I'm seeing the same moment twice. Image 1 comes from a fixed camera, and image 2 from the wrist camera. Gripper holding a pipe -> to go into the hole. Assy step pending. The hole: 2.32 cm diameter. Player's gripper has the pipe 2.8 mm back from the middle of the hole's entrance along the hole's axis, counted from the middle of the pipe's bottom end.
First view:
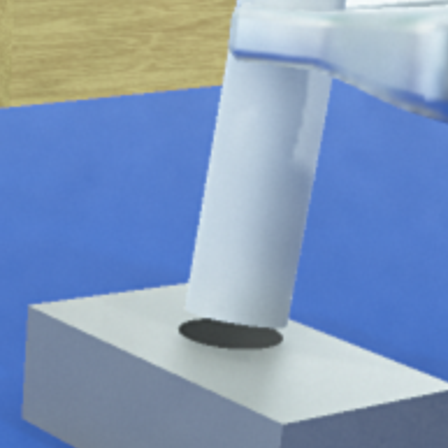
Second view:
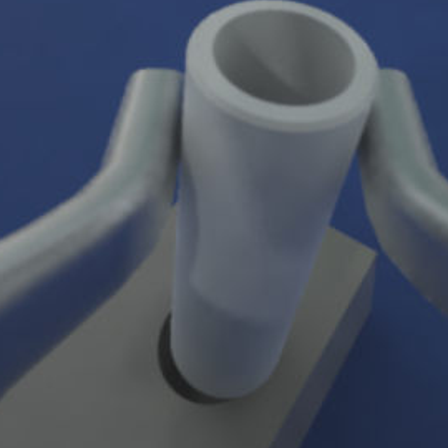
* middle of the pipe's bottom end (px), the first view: (235, 317)
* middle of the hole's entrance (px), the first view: (230, 333)
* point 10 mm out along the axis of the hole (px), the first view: (235, 289)
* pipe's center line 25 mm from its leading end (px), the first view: (255, 204)
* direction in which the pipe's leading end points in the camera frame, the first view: [-0.16, 0.96, 0.21]
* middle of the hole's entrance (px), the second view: (214, 339)
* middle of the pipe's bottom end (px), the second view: (227, 332)
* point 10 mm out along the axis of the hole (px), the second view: (208, 315)
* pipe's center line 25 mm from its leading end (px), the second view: (240, 270)
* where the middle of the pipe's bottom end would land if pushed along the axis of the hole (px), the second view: (228, 339)
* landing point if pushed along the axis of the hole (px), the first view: (234, 329)

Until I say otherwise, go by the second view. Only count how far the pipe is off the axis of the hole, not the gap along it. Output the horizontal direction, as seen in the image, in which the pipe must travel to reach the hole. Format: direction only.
left

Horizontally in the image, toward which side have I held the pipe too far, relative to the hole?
The right.

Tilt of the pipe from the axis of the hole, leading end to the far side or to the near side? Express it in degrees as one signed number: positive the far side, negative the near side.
5.0

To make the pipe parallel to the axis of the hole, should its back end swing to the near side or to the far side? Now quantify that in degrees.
5.0° to the far side

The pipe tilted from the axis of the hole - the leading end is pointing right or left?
left

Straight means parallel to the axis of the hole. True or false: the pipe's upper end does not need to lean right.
true

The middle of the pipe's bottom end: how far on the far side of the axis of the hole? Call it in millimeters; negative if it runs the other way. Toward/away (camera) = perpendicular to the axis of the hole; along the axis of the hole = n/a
-0.9

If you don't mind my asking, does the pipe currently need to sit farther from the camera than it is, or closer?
farther
